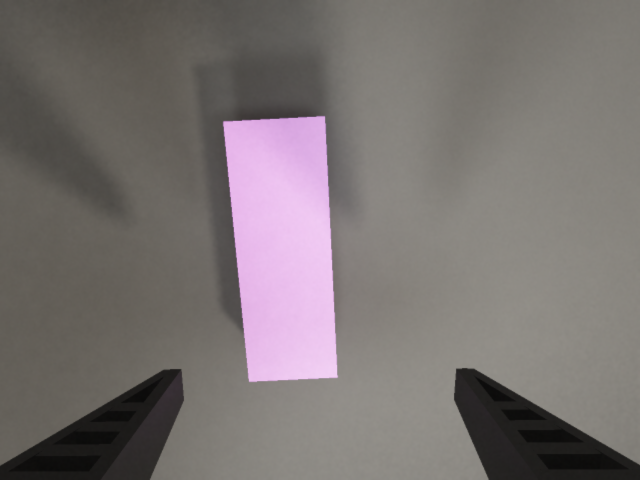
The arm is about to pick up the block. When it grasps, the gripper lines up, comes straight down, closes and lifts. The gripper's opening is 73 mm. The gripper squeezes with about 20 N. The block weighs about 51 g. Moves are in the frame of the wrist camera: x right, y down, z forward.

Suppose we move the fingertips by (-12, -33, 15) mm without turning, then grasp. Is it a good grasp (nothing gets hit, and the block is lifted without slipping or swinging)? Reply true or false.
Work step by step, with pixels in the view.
Open fingertips: (159, 260) and (401, 259)
Their height above the table: 28 mm
Way in: clear.
Between the pads: nothing. They close 5 mm short of it.
Answer: false

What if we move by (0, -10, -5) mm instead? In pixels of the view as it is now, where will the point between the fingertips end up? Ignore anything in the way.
(318, 353)

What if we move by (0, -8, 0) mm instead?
(319, 354)

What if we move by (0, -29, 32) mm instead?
(319, 269)

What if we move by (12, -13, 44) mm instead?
(351, 310)

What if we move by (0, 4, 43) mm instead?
(319, 358)

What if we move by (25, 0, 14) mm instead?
(402, 368)

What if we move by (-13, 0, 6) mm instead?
(272, 377)

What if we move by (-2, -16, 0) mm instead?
(312, 323)
